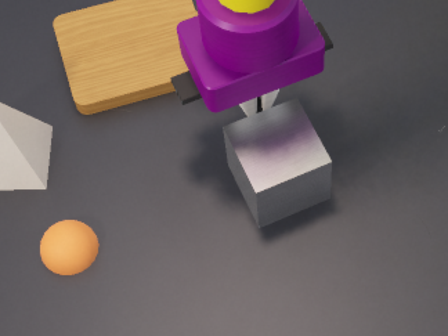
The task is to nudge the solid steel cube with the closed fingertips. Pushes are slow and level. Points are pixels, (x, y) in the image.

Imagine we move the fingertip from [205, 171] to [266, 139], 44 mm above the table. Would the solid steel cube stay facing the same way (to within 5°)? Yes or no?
No
